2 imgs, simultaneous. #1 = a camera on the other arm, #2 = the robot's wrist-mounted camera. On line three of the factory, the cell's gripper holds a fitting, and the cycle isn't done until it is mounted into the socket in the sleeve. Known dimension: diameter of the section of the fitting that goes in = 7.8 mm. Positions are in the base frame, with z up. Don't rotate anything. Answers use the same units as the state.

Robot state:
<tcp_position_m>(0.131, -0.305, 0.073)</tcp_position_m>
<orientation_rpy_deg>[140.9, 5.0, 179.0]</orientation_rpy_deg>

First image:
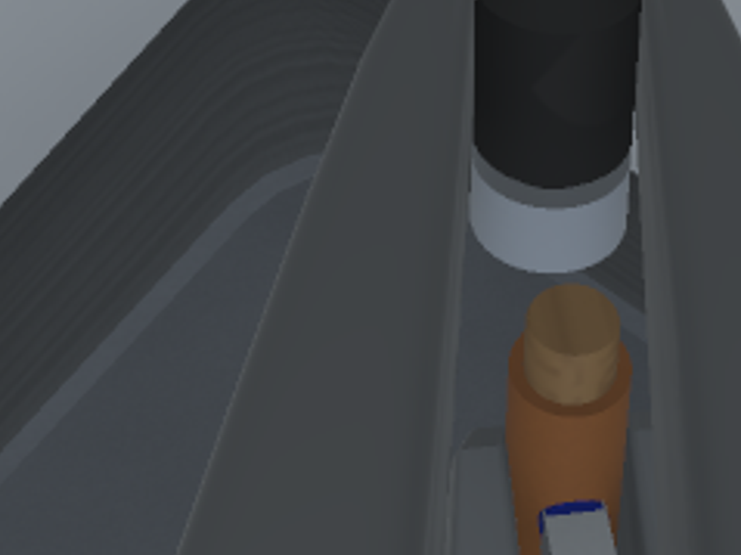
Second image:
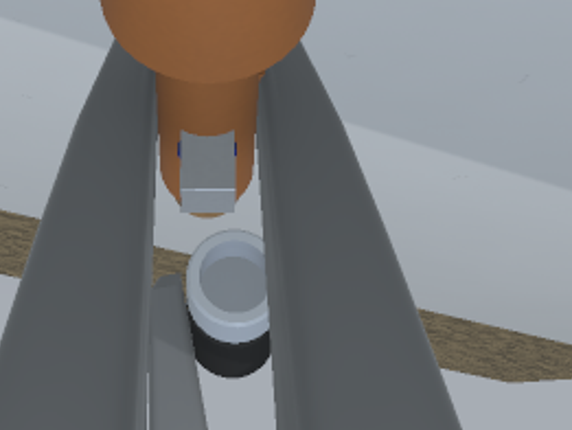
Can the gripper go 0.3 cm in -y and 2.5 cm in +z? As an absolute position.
(0.131, -0.308, 0.098)
